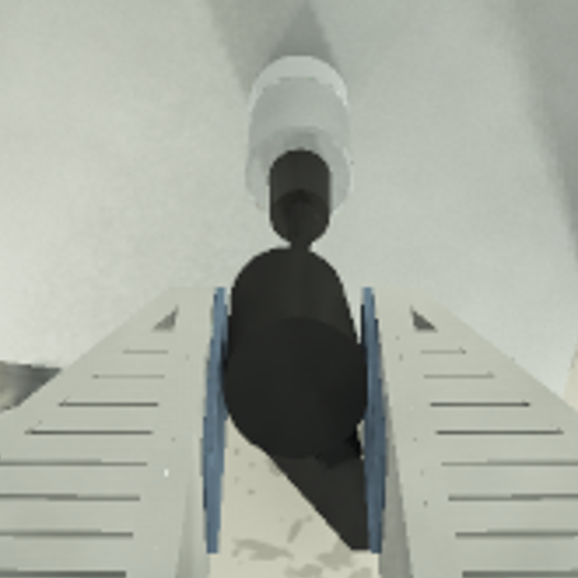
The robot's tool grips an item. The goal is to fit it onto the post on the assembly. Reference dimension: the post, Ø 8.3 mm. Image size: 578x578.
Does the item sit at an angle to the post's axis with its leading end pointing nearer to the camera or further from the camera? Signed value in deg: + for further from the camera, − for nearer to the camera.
13.9
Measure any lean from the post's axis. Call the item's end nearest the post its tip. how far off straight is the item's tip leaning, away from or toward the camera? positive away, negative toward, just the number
+13.9°
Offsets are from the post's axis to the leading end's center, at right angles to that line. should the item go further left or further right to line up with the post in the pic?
further right
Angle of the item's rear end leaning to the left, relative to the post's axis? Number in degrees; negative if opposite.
-1.6
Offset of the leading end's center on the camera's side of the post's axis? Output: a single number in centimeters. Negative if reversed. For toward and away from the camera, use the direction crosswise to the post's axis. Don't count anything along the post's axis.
-0.02
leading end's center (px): [287, 302]
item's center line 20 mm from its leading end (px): [292, 349]
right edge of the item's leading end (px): [345, 302]
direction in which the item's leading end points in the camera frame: [-0.03, -0.26, 0.96]
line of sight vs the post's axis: 24.4°
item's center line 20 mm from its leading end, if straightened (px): [286, 396]
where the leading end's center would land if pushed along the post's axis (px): [288, 247]
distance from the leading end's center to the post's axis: 0.14 cm
